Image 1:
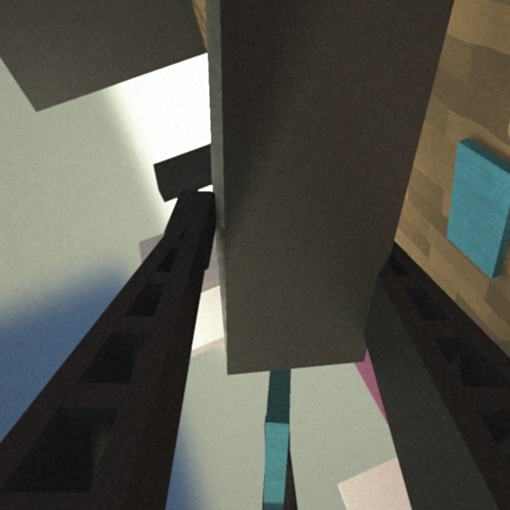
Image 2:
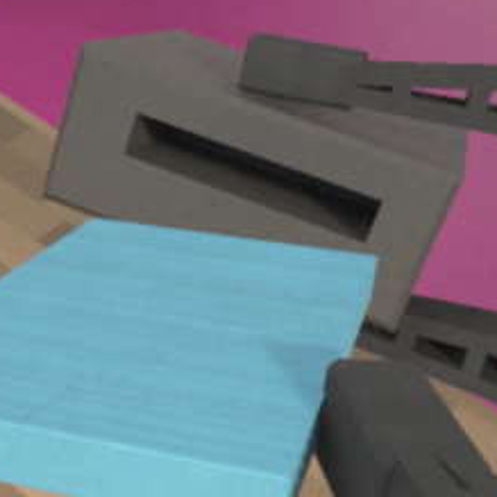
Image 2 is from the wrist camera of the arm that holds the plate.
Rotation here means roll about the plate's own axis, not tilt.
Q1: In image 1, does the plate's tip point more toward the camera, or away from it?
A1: toward
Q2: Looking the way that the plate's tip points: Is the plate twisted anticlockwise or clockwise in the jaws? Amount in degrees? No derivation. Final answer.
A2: 0 degrees
